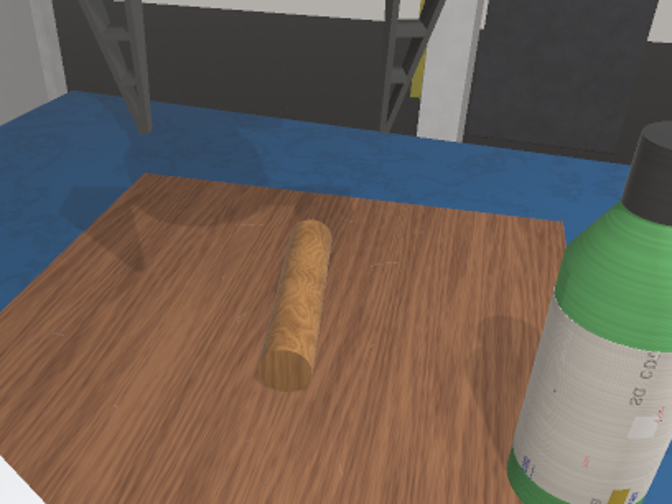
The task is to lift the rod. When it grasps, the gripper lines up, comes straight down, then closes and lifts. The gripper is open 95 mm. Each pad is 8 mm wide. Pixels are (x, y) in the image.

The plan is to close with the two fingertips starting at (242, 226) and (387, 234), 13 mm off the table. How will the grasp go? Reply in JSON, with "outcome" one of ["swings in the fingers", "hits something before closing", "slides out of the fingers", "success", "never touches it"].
{"outcome": "never touches it"}
